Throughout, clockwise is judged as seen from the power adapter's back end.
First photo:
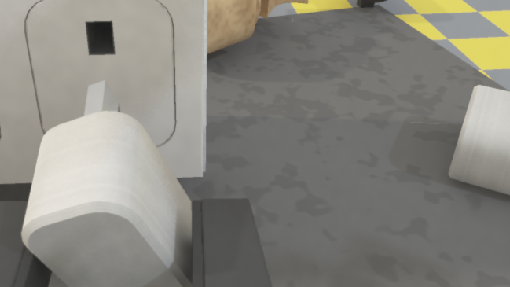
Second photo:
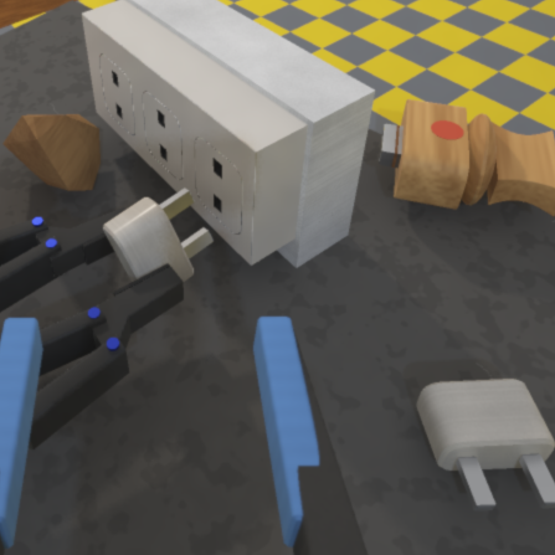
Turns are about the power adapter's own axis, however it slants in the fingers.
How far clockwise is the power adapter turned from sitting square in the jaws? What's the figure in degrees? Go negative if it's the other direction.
-22
